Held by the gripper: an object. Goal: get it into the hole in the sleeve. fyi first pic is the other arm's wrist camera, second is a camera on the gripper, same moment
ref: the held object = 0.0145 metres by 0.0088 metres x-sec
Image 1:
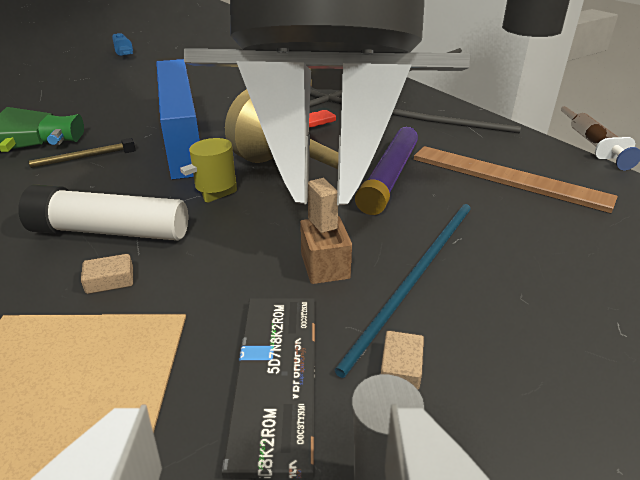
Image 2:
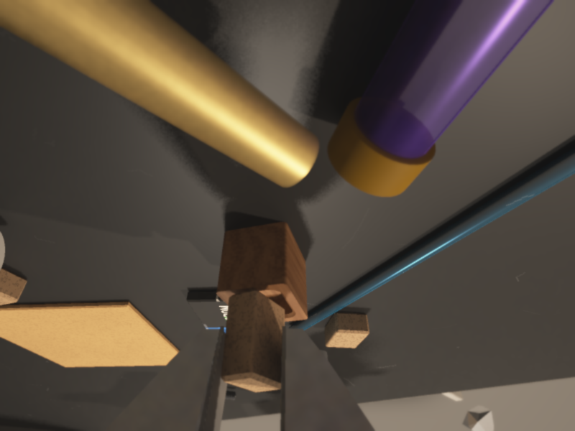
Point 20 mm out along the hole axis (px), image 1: [325, 194]
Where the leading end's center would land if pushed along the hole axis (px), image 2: [257, 298]
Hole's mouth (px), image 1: [325, 232]
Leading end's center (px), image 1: [322, 224]
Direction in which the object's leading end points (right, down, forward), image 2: [0.00, -0.79, 0.61]
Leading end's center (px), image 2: [257, 300]
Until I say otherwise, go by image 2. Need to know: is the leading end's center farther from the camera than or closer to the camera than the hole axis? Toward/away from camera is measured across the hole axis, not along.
Closer
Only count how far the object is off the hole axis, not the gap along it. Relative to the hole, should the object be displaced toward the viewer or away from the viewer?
Away from the viewer
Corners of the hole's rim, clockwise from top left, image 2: [231, 296], [276, 290], [294, 316], [255, 320]
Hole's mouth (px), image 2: [265, 306]
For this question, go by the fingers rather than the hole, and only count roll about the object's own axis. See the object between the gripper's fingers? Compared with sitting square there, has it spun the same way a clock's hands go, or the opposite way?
It has spun the opposite way to a clock's hands, by 30°.
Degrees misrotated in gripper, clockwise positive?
-30°
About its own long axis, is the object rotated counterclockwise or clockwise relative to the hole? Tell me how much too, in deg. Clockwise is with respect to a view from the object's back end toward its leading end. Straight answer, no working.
Counterclockwise, 14 degrees
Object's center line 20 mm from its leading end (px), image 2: [253, 382]
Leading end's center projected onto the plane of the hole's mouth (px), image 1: [322, 225]
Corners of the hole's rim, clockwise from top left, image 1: [308, 223], [333, 220], [343, 242], [316, 245]
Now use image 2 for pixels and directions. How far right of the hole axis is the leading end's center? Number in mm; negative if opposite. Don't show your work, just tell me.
-2.0
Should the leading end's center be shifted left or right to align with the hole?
Right
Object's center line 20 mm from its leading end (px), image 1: [322, 186]
